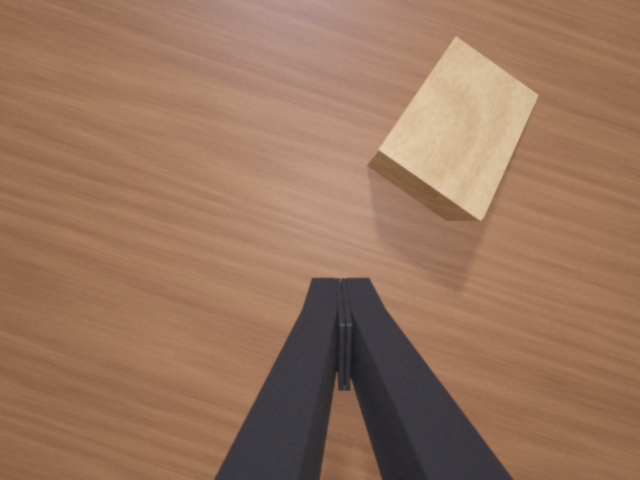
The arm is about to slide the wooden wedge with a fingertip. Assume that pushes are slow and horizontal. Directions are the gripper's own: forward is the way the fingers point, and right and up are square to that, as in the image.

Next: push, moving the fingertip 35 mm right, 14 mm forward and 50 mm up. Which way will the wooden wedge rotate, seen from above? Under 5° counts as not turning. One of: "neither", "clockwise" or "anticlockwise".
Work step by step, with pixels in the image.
The push goes from [340, 306] to [446, 152].
In the image, it goes mostly up.
The center of mass is at [447, 142]. Projected to the push's height, it's at [461, 133].
The push's line passes through the center of mass.
Pushing up, through the center of mass, slides it with almost no turn.
Answer: neither
